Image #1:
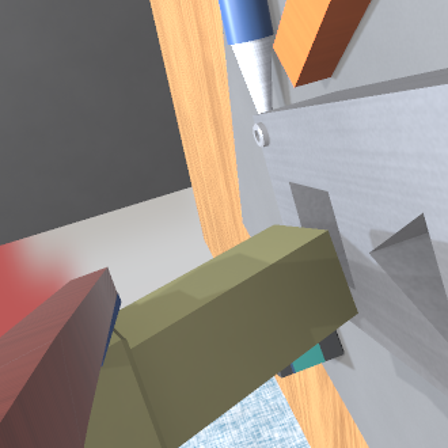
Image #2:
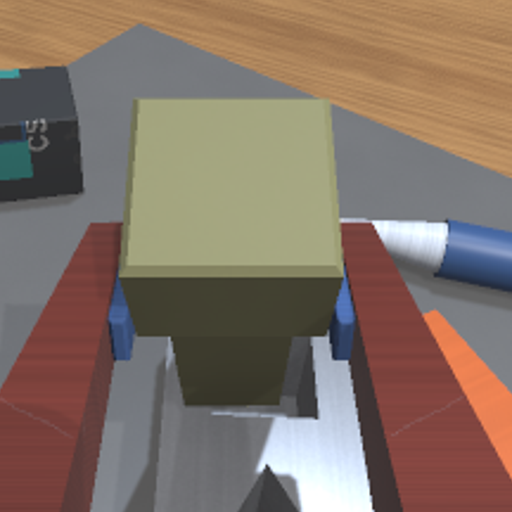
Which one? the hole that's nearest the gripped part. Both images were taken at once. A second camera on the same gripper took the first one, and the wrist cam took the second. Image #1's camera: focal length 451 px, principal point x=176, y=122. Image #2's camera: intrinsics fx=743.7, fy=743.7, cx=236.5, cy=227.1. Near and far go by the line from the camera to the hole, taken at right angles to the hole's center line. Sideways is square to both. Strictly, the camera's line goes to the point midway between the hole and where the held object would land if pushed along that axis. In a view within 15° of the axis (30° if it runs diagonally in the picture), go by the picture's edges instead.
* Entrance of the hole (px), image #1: x=318, y=230
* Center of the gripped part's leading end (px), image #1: x=312, y=265
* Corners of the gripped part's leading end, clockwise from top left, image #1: x=274, y=224, x=328, y=230, x=358, y=313, x=300, y=294
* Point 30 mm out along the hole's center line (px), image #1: x=195, y=271
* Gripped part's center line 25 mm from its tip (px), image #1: x=225, y=320
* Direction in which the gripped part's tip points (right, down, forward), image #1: [0.84, -0.32, 0.43]
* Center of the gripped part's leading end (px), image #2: x=231, y=360
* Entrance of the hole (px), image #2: x=264, y=372
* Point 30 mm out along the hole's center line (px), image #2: x=282, y=273
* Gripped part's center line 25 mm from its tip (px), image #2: x=231, y=313
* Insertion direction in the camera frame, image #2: [-0.08, 0.73, 0.68]
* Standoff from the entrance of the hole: 3.7 mm
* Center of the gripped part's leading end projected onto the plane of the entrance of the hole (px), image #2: x=230, y=371
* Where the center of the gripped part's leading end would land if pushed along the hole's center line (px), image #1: x=327, y=260
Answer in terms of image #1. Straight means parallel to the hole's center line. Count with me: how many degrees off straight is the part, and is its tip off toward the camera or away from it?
15 degrees, away from the camera.
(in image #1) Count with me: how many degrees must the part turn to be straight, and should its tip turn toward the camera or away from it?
15 degrees, toward the camera.
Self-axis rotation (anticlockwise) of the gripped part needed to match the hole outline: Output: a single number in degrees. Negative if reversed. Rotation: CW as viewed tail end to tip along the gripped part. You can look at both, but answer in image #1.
-1
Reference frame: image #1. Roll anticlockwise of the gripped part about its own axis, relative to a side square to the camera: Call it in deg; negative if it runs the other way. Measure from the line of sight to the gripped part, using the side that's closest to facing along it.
-27
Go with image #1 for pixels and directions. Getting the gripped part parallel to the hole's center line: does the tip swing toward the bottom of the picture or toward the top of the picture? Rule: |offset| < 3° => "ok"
Down
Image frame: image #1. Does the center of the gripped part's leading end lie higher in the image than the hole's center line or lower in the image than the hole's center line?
Lower
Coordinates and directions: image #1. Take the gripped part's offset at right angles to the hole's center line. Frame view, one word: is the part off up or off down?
down
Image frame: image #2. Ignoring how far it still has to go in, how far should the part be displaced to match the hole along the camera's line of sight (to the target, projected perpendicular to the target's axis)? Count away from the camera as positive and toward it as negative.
+1.1 mm
